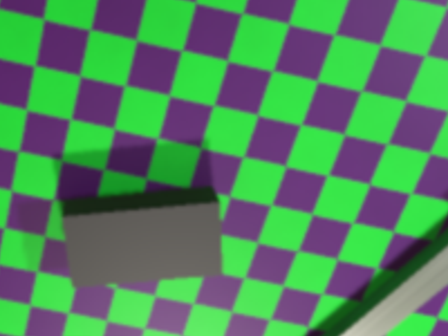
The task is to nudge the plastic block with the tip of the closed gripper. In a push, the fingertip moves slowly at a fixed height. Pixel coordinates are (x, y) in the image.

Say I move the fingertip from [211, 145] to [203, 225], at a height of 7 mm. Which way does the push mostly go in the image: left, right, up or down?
down

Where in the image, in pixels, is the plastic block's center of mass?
[142, 237]

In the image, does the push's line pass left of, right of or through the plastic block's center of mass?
Right of it

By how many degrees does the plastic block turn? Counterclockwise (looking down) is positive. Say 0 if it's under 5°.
-25
